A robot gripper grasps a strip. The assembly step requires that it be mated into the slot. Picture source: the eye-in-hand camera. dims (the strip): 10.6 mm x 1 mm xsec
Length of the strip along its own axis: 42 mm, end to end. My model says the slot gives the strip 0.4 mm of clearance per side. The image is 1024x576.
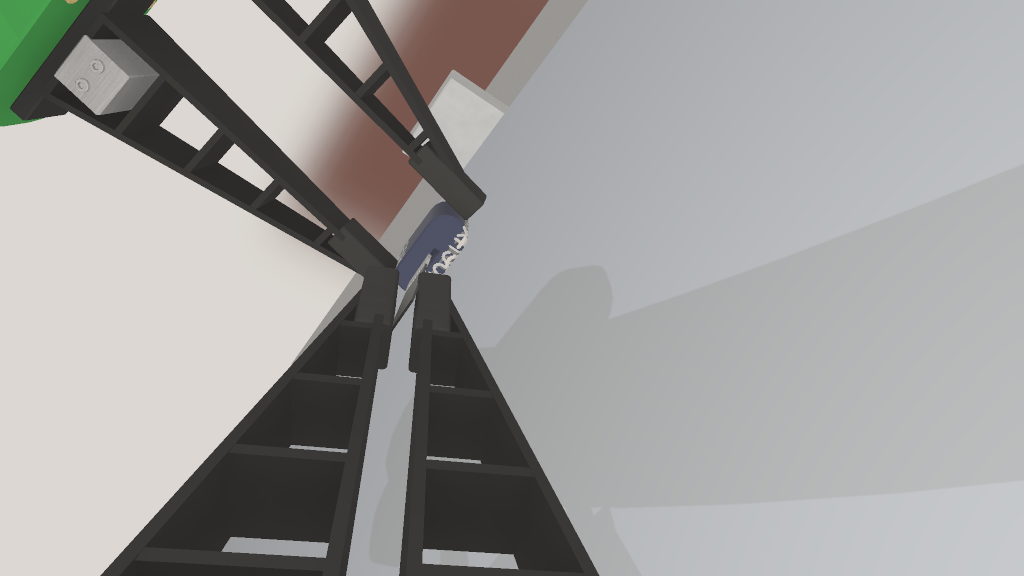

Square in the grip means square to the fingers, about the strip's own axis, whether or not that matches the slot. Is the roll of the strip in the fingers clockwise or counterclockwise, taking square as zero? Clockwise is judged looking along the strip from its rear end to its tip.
Clockwise
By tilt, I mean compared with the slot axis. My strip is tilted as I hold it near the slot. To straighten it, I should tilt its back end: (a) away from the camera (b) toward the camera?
a
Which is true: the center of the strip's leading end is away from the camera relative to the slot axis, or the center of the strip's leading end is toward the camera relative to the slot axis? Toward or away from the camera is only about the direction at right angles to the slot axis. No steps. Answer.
Toward
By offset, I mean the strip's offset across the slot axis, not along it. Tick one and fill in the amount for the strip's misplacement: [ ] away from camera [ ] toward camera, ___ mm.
Toward camera, 6.3 mm
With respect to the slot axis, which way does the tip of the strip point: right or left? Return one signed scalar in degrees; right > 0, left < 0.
3
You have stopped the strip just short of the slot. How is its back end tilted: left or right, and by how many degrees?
Left, 3°
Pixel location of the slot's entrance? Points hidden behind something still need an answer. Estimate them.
(427, 263)
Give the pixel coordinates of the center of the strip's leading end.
(420, 268)
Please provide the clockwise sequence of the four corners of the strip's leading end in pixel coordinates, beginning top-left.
(428, 253), (431, 255), (412, 283), (409, 281)
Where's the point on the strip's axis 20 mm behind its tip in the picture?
(412, 289)
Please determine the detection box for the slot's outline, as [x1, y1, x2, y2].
[414, 248, 439, 277]
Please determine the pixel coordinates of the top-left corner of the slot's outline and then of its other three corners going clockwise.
(434, 248), (439, 251), (419, 277), (414, 274)
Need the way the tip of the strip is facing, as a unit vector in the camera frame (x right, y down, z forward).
[-0.01, -0.31, 0.95]
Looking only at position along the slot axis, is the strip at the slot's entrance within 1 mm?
No
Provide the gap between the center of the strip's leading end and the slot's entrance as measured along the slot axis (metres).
0.0205
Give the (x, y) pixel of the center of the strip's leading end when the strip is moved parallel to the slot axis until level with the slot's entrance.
(425, 244)
